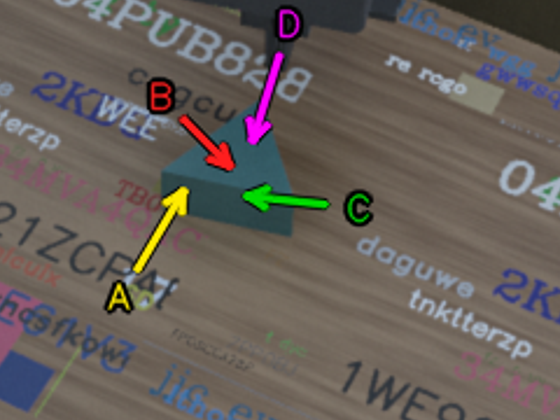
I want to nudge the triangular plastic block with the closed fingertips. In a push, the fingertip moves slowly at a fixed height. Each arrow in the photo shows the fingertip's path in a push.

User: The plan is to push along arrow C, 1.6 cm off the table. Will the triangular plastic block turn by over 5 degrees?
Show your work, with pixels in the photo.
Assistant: The push goes from (325, 204) to (247, 196).
In the photo, it goes mostly left.
The center of mass is at (238, 175).
The push's line passes below the center of mass.
Pushing left, below the center of mass, turns it clockwise.
Answer: Yes
